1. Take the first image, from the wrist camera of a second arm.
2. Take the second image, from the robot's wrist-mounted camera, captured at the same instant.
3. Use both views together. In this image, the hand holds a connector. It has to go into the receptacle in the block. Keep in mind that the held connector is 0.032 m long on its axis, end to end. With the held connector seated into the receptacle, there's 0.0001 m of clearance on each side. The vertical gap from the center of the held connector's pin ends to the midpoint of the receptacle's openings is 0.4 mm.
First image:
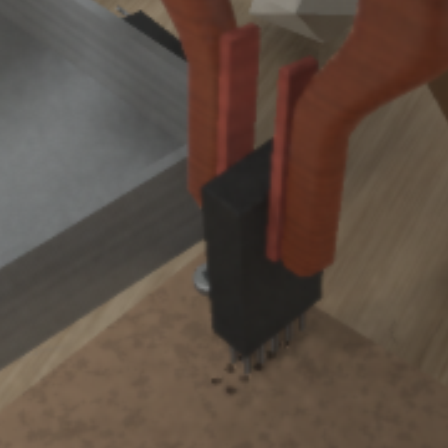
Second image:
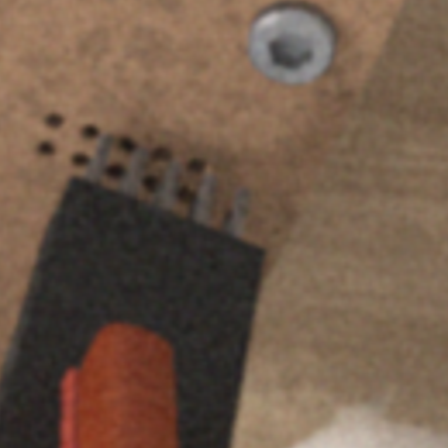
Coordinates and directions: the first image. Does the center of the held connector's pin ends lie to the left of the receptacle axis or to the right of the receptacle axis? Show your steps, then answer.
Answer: Leading end at x=268, y=343, receptacle at x=250, y=361
Gap along the axis ≈ 0.4 mm
Pushed straight in, it lands at x=268, y=345
Its miss has a component of 19.2 px to the right
Scale that way ≈ 7.57 px/mm
Offset = 19.2 / 7.57 = 2.5 mm
Answer: right
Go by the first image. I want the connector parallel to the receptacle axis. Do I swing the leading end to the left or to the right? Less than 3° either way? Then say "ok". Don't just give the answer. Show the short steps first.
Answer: Leading end at x=268, y=343
30 mm back along its center line: x=265, y=180
If it were straight, that would be at x=252, y=166
The difference has a component of 11.1 px to the right
At about 8.99 px/mm, that's 11.1 / 8.99 = 1.2 mm
Its rear end leans asin(1.2 / 30) = 2° that way, so its leading end points to the left
Answer: ok
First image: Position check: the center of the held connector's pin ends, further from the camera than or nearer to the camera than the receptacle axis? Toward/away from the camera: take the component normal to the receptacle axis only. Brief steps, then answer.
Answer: The first image: leading end at x=268, y=343, receptacle at x=250, y=361
The second image: leading end at x=169, y=177, receptacle at x=121, y=158
Let g be the gap along the axis, d the offset away from the first image's camera, and s the offset to the right in the first image
s ≈ 2.5 mm
In the first image it looks 2.1 mm out along the axis: 0.65 g + 0.76 d - 0.01 s = 2.1
In the second image it looks 0.6 mm out along the axis: 0.62 g - 0.5 d + 0.6 s = 0.6
Solving: g = 0.5 mm, d = 2.4 mm
Answer: further
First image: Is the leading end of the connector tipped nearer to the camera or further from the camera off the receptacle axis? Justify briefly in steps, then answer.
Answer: Leading end at x=268, y=343
30 mm back along its center line: x=265, y=180
If it were straight, that would be at x=252, y=166
The difference has a component of 14.6 px nearer to the camera
At about 5.94 px/mm, that's 14.6 / 5.94 = 2.5 mm
Its rear end leans asin(2.5 / 30) = 5° that way, so its leading end points further from the camera
Answer: further
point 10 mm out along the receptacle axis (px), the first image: x=245, y=309
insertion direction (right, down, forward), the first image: [0.00, 0.61, 0.79]
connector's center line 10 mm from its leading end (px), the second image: x=144, y=281
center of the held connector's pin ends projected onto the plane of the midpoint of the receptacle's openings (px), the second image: x=170, y=173
